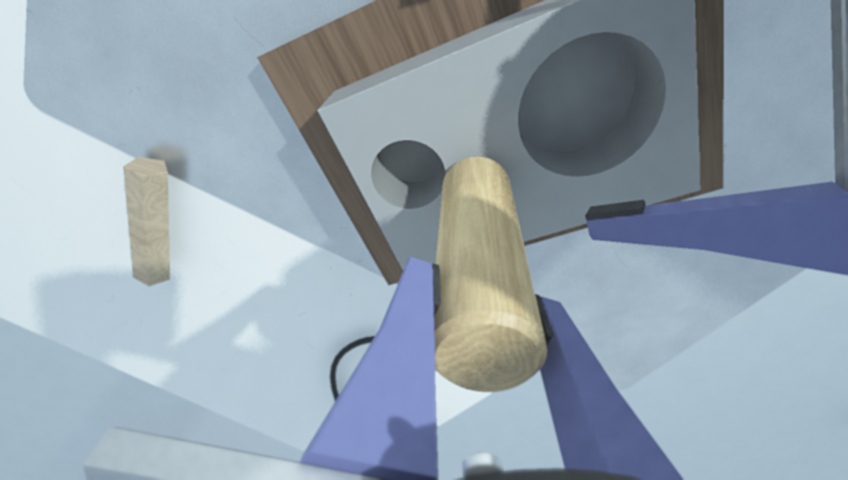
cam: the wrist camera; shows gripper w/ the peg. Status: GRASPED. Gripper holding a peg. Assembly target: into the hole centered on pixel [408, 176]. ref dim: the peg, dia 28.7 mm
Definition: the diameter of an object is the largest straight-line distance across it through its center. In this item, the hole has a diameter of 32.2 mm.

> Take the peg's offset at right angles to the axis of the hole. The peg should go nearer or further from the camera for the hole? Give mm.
Nearer, 4.7 mm.
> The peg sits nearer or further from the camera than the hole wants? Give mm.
Further, 4.7 mm.
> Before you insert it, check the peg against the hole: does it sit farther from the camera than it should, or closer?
Farther
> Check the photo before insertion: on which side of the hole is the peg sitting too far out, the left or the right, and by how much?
The right, 29.1 mm
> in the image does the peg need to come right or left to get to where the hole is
left
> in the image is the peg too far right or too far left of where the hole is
too far right
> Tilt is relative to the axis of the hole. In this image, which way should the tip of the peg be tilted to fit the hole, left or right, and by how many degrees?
Left, 2 degrees
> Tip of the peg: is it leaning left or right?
Right.
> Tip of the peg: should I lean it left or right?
Left.
